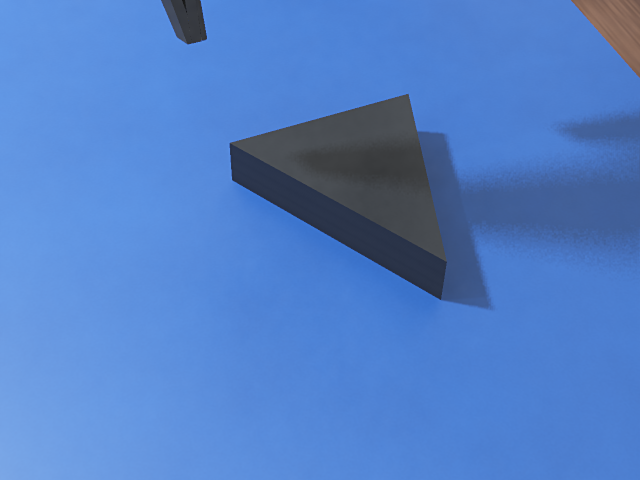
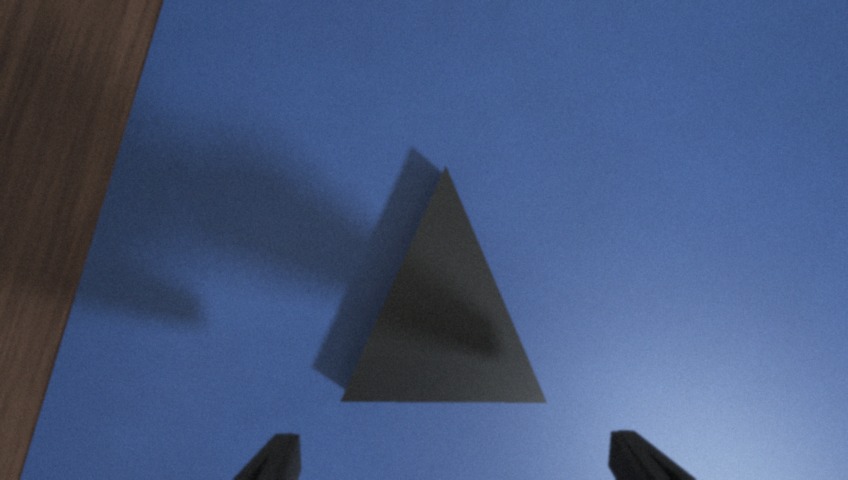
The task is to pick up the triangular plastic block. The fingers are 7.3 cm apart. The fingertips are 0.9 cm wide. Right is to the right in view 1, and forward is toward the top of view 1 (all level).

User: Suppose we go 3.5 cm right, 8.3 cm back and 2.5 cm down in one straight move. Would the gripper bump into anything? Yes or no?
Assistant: No
